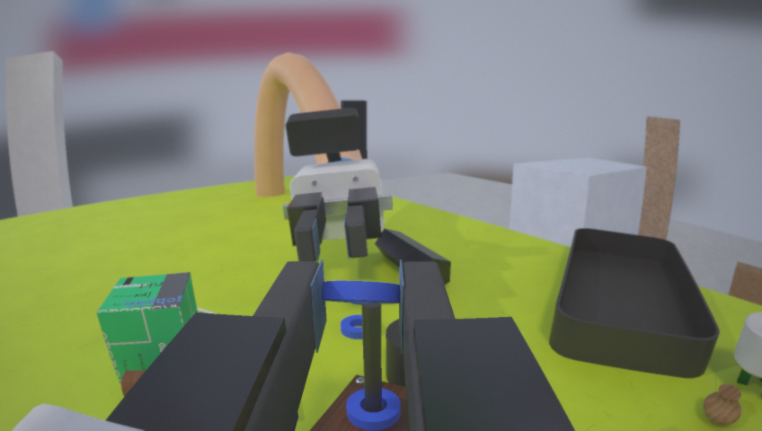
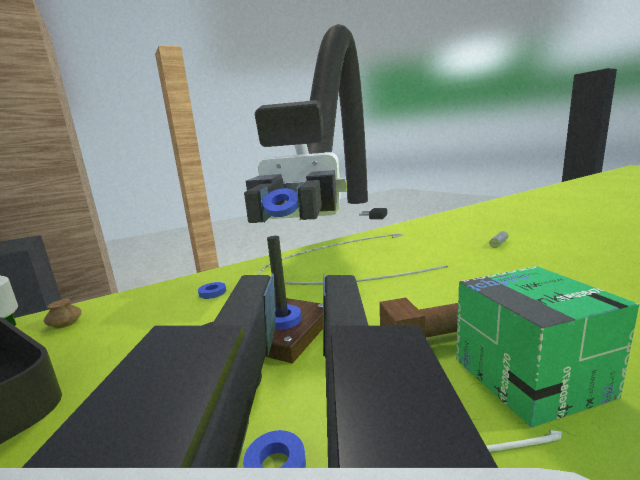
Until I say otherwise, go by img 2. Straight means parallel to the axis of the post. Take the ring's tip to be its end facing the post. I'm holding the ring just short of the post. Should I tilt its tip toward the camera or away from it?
Toward the camera.
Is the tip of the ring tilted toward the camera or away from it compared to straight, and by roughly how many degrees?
Away from the camera, 28°
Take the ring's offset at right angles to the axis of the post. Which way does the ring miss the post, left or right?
right
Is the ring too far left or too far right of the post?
right
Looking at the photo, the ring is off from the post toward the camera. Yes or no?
No
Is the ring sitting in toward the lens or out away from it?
out
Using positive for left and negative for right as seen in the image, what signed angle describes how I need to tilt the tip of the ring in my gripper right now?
8°
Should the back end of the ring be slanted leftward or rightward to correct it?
It should be slanted rightward.
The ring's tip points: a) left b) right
b
